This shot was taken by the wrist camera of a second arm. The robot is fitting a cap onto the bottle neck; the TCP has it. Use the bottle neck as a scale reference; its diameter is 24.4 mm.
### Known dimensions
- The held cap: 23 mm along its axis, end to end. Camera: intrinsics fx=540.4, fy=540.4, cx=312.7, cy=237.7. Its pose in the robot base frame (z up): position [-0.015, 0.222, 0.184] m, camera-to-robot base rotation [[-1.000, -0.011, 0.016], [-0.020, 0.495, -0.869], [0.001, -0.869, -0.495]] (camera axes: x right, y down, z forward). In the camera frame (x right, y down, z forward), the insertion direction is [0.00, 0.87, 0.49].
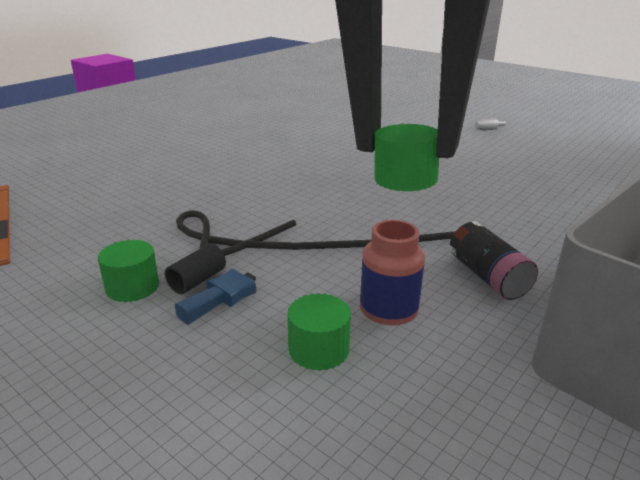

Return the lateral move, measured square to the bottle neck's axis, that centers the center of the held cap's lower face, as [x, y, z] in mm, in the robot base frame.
[3.2, 2.3, 0.0]
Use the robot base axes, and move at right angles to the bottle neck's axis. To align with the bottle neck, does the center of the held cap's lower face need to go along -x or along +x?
+x
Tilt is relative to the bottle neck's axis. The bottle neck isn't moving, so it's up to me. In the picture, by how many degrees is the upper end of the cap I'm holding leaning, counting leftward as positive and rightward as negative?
3°
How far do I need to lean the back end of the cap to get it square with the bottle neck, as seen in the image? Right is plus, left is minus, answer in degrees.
3°
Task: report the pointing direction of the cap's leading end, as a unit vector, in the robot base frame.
[-0.05, 0.02, -1.00]
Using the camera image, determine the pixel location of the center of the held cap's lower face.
(406, 179)
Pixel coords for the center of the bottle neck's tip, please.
(395, 230)
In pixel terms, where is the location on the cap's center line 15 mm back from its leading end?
(406, 150)
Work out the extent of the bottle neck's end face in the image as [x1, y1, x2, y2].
[373, 219, 418, 241]
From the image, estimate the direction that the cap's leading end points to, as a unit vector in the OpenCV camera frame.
[0.05, 0.88, 0.47]
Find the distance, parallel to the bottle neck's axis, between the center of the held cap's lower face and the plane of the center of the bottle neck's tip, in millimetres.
27.6 mm
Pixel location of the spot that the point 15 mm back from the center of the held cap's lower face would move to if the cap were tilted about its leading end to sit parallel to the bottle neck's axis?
(408, 150)
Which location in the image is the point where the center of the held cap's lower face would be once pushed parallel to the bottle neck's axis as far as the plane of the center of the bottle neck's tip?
(401, 228)
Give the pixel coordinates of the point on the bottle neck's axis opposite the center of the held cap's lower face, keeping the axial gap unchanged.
(400, 180)
